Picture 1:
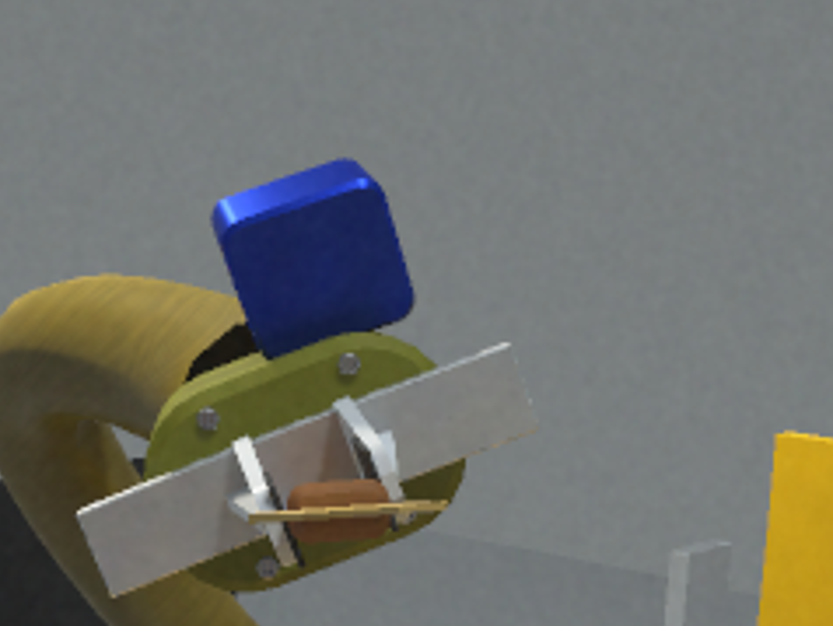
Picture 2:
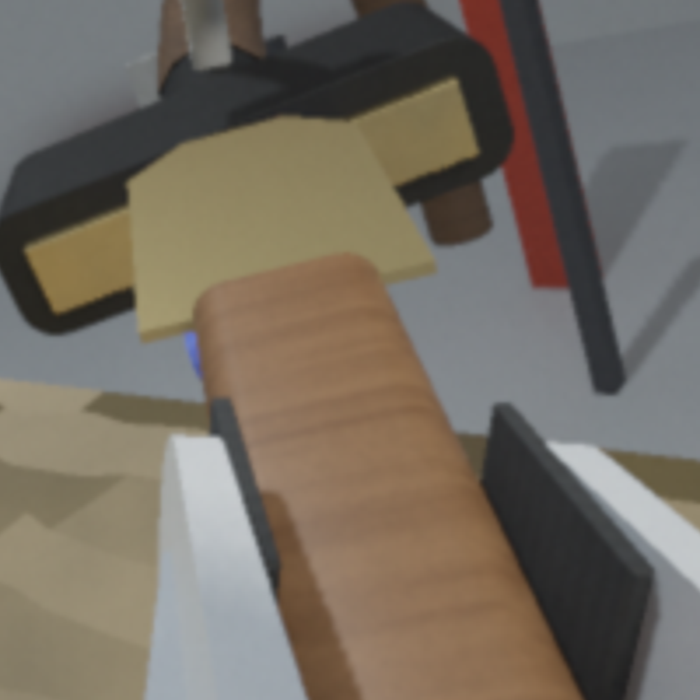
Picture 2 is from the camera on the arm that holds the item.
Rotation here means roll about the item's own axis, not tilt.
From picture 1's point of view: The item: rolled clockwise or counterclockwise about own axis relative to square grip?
Clockwise

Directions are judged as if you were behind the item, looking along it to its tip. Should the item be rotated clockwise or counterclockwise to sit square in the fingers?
Clockwise

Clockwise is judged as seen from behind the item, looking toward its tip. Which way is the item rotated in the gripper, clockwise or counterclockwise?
Counterclockwise
